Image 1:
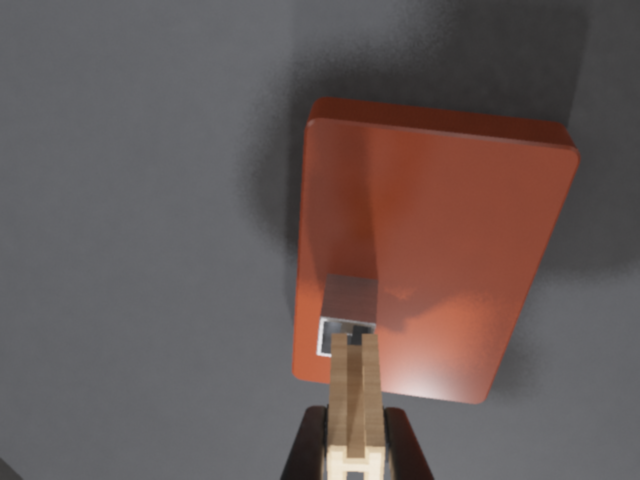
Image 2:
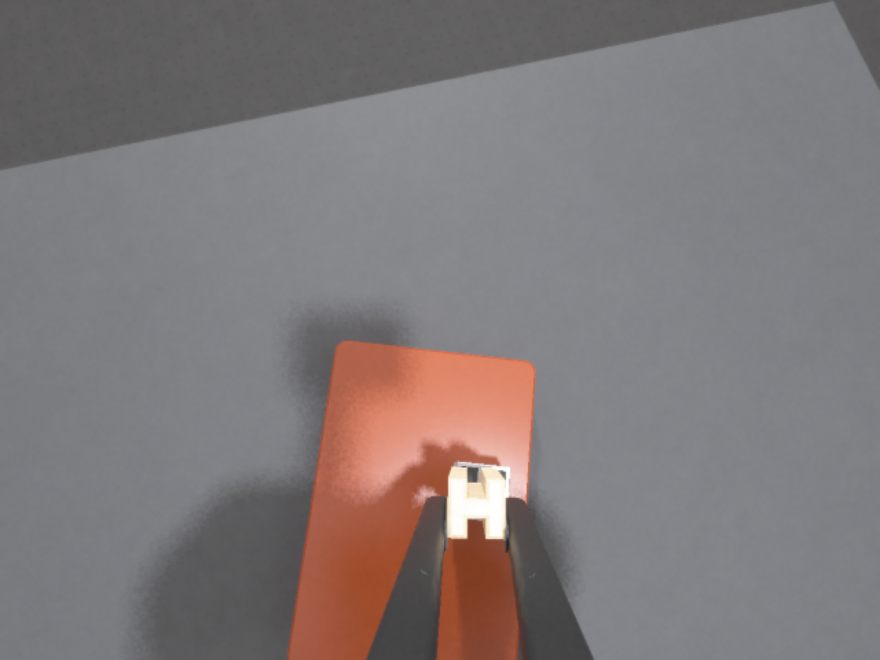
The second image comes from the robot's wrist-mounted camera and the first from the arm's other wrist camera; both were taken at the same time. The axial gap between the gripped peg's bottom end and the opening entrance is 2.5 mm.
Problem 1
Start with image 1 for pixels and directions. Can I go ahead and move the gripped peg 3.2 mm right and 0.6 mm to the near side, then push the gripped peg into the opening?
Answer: Not yet. That move goes the wrong way. Swing the gripped peg's rear end 4° left and 4° to the far side, pivoting on its tip. Twist it 5° clockwise, as seen from its rear end. Move the gripped peg 3.2 mm left and 0.6 mm to the near side. Then push it straight in.
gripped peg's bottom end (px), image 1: (354, 348)
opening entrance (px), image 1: (345, 340)
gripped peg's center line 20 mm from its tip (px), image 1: (354, 397)
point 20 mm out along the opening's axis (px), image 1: (339, 390)
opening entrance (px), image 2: (482, 492)
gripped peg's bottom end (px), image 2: (473, 489)
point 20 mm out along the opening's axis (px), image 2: (489, 495)
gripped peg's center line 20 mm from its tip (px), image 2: (474, 497)
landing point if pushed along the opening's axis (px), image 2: (472, 489)
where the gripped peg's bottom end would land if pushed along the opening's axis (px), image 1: (354, 342)

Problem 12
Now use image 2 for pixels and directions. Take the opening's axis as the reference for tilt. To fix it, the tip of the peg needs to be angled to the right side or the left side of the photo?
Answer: It needs to be angled to the left side.

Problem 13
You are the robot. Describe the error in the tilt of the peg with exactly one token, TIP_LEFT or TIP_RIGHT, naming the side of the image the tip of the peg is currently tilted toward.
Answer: TIP_RIGHT
